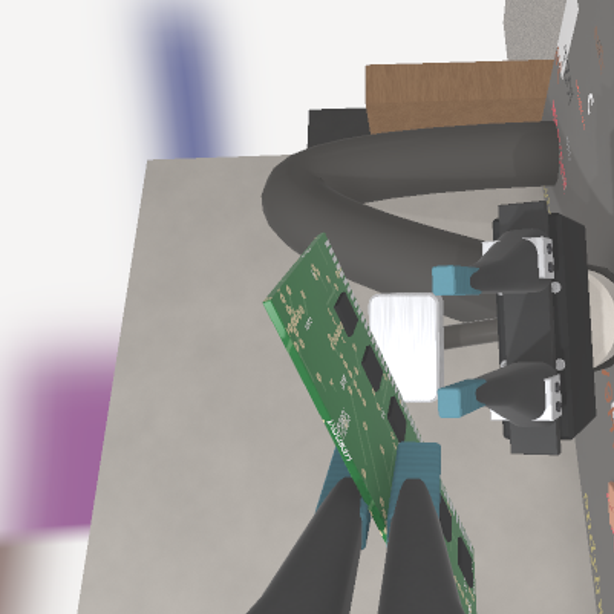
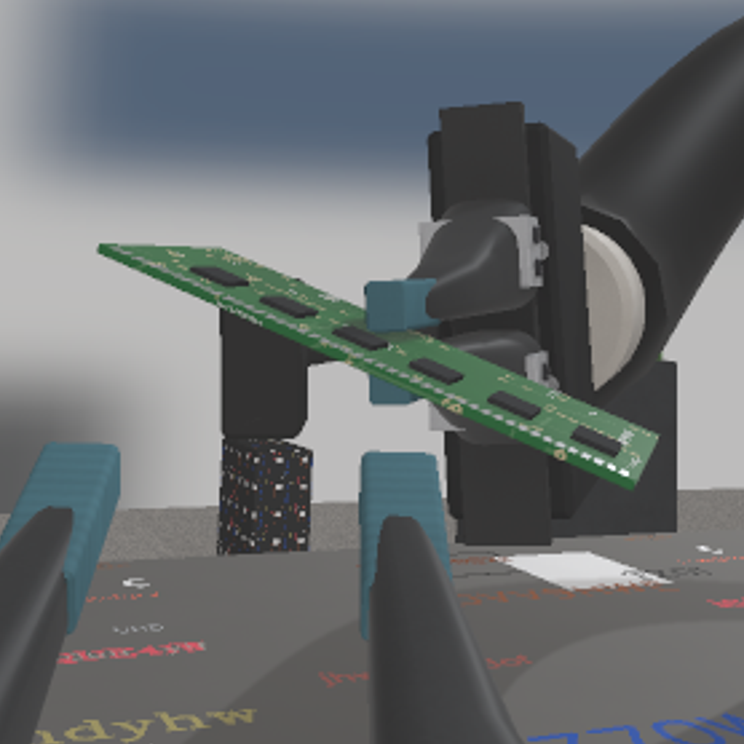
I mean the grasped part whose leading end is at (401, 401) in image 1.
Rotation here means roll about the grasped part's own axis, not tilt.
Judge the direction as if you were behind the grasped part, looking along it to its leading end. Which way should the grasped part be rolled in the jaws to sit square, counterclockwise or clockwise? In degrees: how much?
clockwise, 24.5°

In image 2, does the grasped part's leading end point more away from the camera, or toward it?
toward
